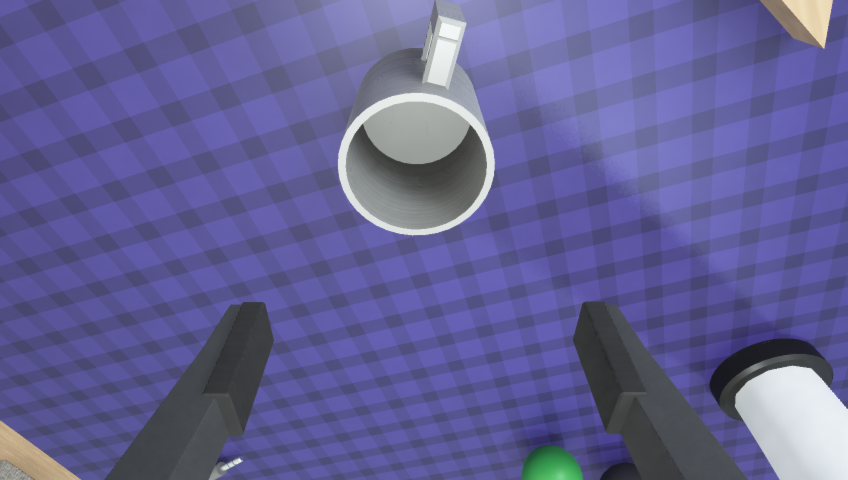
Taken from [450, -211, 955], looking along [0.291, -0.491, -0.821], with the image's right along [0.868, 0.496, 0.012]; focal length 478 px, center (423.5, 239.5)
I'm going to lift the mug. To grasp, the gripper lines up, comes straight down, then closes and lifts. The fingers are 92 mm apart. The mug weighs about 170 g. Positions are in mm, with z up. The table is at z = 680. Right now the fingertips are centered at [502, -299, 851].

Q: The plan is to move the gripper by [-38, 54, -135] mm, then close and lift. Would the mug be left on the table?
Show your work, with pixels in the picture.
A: Open fingertips: [304, 3] and [507, 5]
Their height above the table: 36 mm
Way in: clear.
The fingers overlap it by 29 mm from their tips.
Width at the pads: 11 mm
Once gripped, the pads press on it head-on.
Weight: about 170 g
Center of mass: [419, 122], 55 mm horizontally from the middle of where it's gripped
The pads can hold that.
Answer: No.

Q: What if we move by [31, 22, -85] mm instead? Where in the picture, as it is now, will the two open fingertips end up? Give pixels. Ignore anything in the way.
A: [403, 179] and [611, 179]

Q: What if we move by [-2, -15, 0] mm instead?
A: [247, 349] and [540, 348]

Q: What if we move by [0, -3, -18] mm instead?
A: [281, 287] and [556, 287]

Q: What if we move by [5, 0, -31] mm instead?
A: [306, 264] and [564, 264]
